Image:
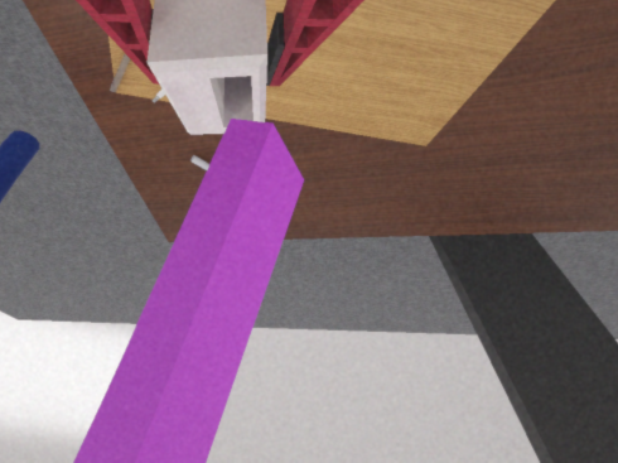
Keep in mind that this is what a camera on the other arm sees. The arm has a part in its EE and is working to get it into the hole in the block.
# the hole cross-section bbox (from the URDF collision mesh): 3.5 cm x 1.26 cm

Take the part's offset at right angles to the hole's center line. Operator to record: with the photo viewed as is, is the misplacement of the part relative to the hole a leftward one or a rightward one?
Rightward

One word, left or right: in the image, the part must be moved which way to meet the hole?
left

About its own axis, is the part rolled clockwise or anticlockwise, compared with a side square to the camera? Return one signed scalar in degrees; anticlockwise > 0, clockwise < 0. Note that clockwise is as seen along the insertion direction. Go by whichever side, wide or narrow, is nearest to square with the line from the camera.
27

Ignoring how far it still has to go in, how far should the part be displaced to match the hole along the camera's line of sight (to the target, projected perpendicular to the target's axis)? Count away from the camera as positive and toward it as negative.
+8.6 mm

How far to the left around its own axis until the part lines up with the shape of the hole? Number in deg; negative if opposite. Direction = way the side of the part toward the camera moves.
-21

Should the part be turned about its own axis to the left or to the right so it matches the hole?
right
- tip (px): (271,152)
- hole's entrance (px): (235,105)
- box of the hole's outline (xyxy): [209, 75, 253, 127]
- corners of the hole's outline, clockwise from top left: (209,78), (251,75), (253,126), (223,127)
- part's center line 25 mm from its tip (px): (240,231)
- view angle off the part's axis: 68°
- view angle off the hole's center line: 61°
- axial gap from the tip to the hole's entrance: 21.1 mm
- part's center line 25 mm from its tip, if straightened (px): (274,238)
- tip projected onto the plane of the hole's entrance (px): (269,91)
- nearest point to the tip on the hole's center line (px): (234,161)
